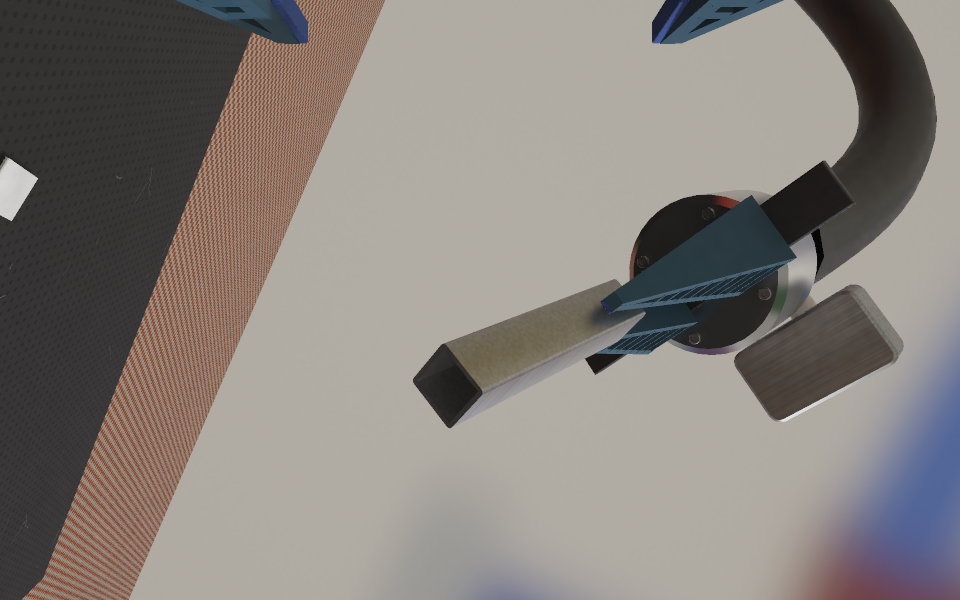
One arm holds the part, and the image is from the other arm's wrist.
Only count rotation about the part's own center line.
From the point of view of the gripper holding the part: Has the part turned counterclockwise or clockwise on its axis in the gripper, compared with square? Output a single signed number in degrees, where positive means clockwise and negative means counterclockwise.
9
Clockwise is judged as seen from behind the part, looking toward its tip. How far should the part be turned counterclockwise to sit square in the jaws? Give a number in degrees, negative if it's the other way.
9
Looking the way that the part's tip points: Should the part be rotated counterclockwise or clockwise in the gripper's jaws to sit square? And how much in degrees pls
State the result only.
9° counterclockwise
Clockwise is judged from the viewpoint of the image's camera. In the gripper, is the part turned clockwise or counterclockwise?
counterclockwise
